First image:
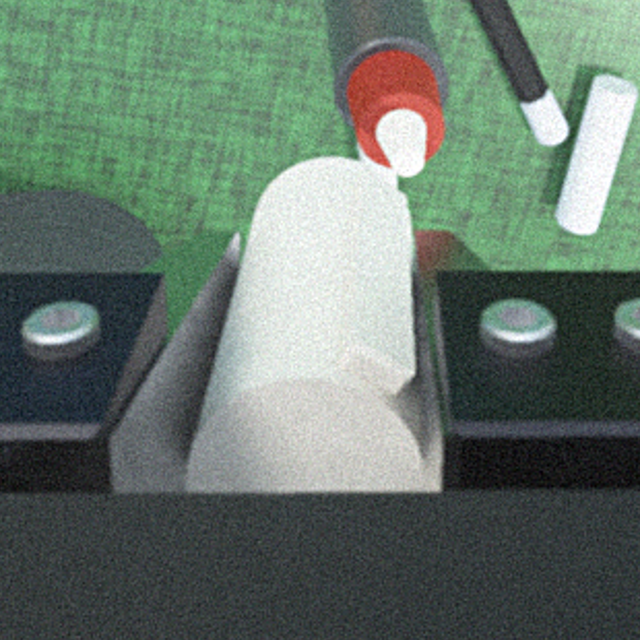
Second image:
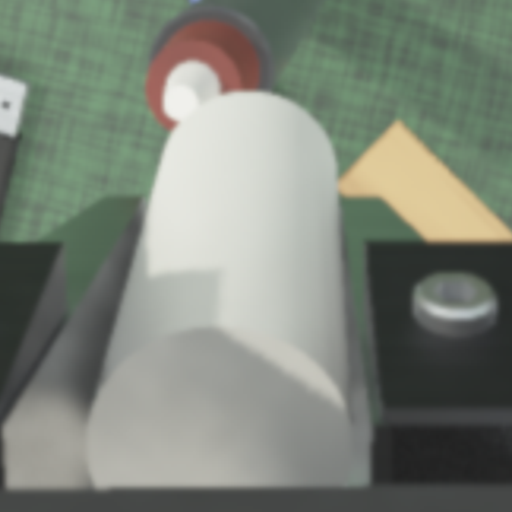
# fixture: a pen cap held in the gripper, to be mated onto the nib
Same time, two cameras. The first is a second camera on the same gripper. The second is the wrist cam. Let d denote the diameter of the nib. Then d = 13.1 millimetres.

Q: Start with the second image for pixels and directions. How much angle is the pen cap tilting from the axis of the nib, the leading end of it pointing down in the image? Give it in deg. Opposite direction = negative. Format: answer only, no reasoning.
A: -9

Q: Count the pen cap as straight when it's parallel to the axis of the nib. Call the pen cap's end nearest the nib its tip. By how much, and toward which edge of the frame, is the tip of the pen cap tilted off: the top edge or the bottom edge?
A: 9° toward the top edge

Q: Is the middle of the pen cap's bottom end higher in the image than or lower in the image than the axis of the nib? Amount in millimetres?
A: Lower, 3 mm

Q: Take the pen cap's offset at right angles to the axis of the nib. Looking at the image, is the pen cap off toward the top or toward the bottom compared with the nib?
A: It's off toward the bottom of the image.
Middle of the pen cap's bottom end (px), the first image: [332, 230]
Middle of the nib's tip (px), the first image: [407, 162]
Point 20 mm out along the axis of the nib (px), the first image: [429, 259]
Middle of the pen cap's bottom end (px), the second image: [249, 173]
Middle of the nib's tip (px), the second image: [180, 103]
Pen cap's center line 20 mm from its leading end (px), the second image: [237, 281]
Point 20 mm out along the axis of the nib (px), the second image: [138, 149]
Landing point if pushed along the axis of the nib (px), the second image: [271, 129]
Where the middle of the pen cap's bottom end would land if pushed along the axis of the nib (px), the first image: [325, 147]
